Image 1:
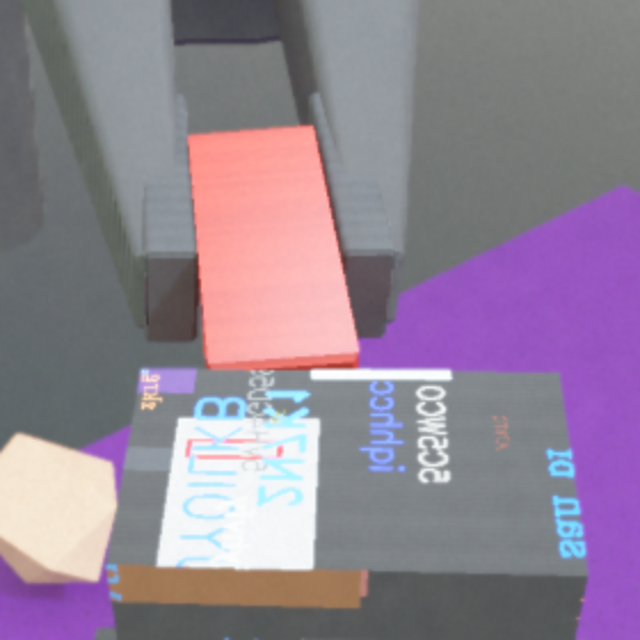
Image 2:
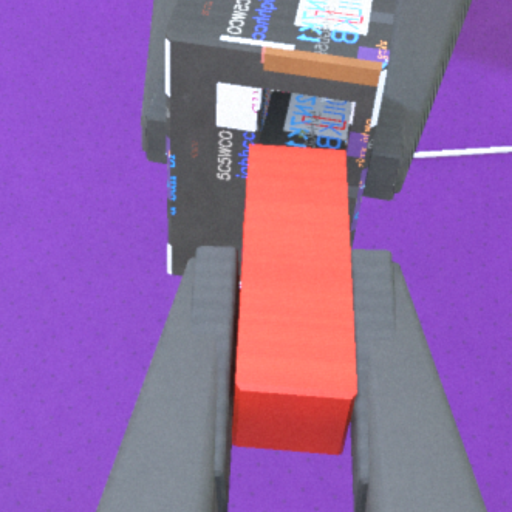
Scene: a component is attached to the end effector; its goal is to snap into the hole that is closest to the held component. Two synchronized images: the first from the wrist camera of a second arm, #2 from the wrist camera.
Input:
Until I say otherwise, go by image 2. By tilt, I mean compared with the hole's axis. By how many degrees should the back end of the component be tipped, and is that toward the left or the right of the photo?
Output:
8°, toward the left.
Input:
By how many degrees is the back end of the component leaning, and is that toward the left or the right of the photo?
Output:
8°, toward the right.
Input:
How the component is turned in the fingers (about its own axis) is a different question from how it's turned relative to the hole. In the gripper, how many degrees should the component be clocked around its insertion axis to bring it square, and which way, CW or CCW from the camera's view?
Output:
4° CCW
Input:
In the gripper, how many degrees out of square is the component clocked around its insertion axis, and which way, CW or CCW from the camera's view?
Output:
4° CW
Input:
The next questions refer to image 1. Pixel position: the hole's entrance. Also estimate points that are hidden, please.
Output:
(280, 496)
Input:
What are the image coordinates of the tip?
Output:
(285, 419)
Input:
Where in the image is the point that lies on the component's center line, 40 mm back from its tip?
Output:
(254, 204)
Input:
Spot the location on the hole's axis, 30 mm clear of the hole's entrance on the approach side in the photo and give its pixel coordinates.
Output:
(293, 310)
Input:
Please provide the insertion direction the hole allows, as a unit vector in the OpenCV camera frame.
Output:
[-0.10, 0.71, -0.69]
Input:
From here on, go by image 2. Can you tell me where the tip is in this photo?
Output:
(293, 178)
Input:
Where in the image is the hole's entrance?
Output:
(302, 130)
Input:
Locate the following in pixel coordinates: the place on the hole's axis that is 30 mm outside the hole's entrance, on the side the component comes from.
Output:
(274, 264)
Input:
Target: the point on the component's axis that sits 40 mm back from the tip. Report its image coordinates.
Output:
(291, 391)
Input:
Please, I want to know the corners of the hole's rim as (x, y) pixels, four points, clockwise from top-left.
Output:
(260, 89), (352, 103), (341, 169), (255, 155)
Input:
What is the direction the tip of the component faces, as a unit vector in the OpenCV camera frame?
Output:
[0.09, -0.69, 0.72]
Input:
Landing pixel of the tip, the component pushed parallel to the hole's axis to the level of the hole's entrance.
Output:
(302, 131)
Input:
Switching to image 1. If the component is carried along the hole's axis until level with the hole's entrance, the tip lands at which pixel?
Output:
(279, 497)
